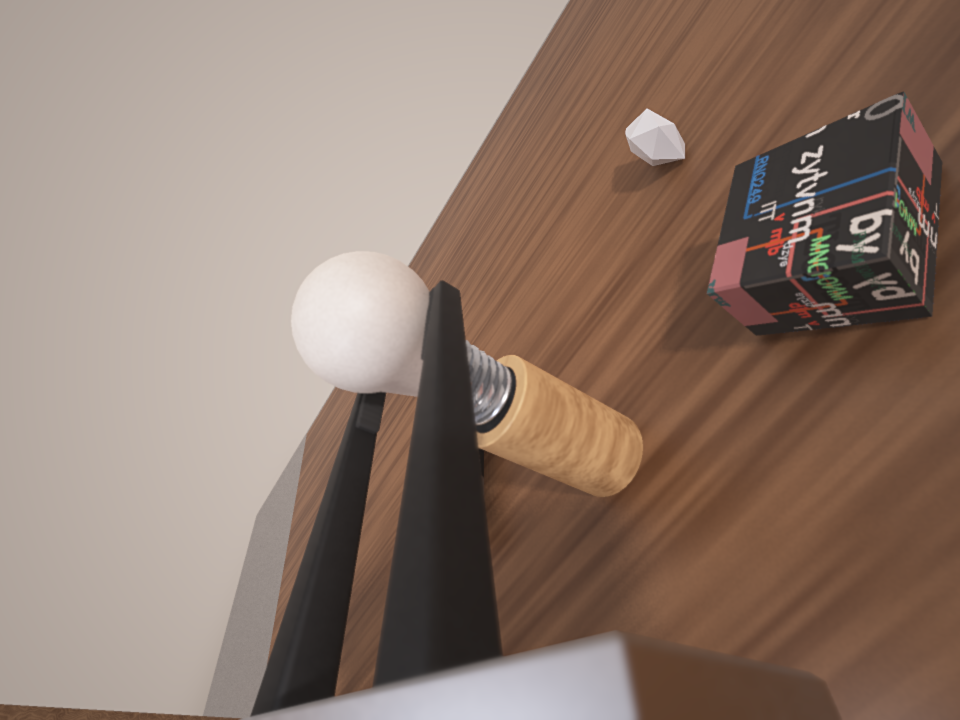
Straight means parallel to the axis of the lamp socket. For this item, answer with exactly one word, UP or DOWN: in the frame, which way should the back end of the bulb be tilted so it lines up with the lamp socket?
DOWN

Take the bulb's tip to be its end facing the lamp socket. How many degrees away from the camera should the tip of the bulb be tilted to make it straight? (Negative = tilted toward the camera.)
-4°

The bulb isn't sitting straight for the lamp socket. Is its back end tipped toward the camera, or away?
Toward

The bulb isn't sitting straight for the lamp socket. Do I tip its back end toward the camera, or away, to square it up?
Away
